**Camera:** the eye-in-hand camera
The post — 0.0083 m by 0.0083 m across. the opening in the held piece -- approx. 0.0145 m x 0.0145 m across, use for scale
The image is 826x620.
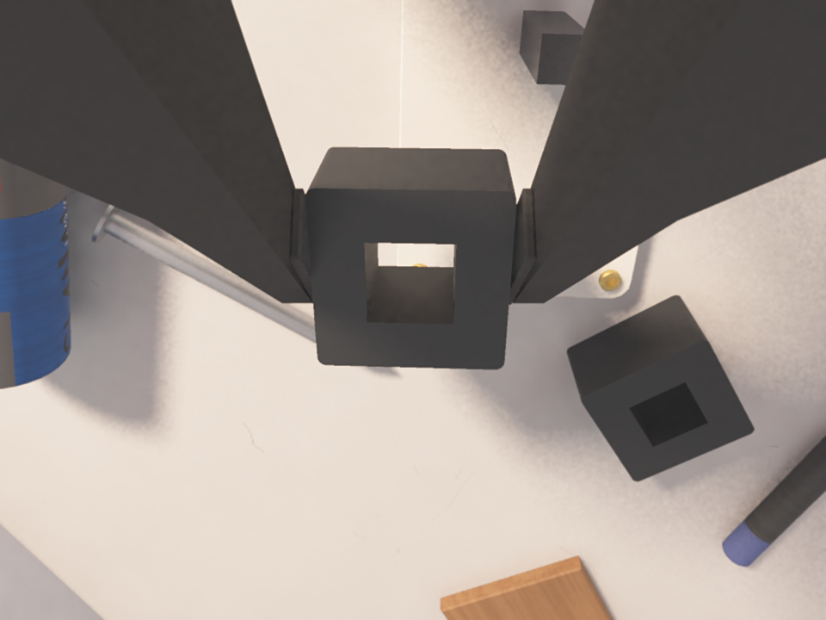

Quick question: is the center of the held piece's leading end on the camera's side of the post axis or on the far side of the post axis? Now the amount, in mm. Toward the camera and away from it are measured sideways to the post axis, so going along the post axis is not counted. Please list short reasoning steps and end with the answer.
Leading end at (415, 231), post at (563, 60)
Gap along the axis ≈ 2.5 mm
Pushed straight on, it lands at (416, 226)
Its miss has a component of 124.2 px away from the camera
Scale that way ≈ 5.35 px/mm
Offset = 124.2 / 5.35 = 23.2 mm
Final answer: far side, 23.2 mm

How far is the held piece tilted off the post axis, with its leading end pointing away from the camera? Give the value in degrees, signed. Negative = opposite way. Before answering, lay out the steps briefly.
Leading end at (415, 231)
20 mm back along its center line: (410, 279)
If it were straight, that would be at (414, 281)
The difference has a component of 2.1 px towards the camera
At about 5.43 px/mm, that's 2.1 / 5.43 = 0.4 mm
Its back end leans asin(0.4 / 20) = 1° that way, so its leading end points away from the camera
Final answer: +1

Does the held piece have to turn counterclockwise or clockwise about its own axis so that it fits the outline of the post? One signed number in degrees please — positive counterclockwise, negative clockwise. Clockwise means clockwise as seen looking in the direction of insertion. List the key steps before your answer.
Across its leading end, its midline runs from (330, 230) to (502, 233)
Matched to the post, that would run from (330, 227) to (501, 235)
So it's rolled about 2° counterclockwise
Final answer: -2

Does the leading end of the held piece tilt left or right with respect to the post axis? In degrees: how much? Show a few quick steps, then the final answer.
Leading end at (415, 231)
20 mm back along its center line: (410, 279)
If it were straight, that would be at (414, 281)
The difference has a component of 2.8 px left
At about 6.0 px/mm, that's 2.8 / 6.0 = 0.5 mm
Its back end leans asin(0.5 / 20) = 1° that way, so its leading end points right
Final answer: right, 1°

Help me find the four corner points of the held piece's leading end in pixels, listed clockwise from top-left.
(325, 146), (507, 148), (497, 308), (335, 304)

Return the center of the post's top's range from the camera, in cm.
13.2 cm

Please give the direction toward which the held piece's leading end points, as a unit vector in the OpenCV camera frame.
[0.05, -0.49, 0.87]

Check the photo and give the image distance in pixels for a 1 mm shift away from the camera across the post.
6.0
